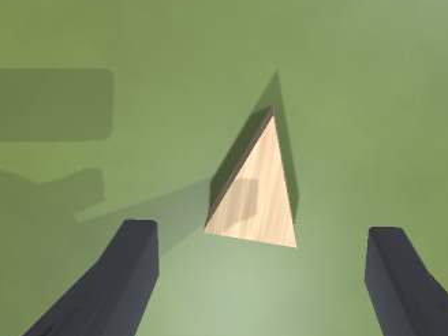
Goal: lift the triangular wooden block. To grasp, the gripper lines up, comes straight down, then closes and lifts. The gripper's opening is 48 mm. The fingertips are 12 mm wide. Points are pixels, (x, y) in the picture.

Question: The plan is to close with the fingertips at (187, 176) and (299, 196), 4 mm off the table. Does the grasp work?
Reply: Yes.
